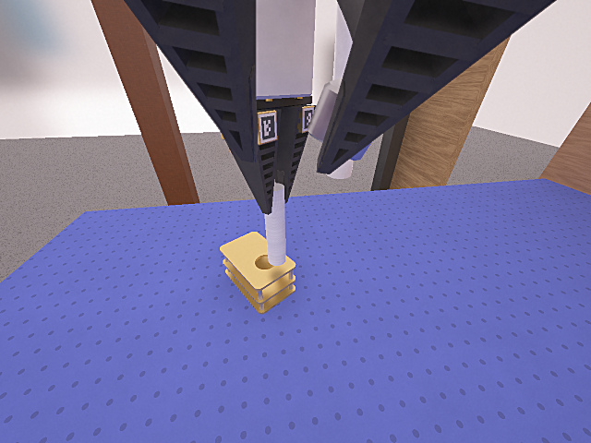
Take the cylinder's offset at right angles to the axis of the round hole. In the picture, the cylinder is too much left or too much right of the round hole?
Too much right
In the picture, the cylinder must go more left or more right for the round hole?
More left
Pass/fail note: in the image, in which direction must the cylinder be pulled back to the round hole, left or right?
Left
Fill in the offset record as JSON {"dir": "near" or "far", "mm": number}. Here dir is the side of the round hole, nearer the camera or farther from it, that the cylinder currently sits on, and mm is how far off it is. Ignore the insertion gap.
{"dir": "near", "mm": 10.3}
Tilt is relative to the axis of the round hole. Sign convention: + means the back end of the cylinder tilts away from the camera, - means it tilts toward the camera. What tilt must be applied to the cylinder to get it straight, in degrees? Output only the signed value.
-3
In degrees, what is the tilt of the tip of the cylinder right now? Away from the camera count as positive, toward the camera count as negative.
-3°
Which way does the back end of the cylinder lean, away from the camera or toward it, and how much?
Away from the camera, 3 degrees.
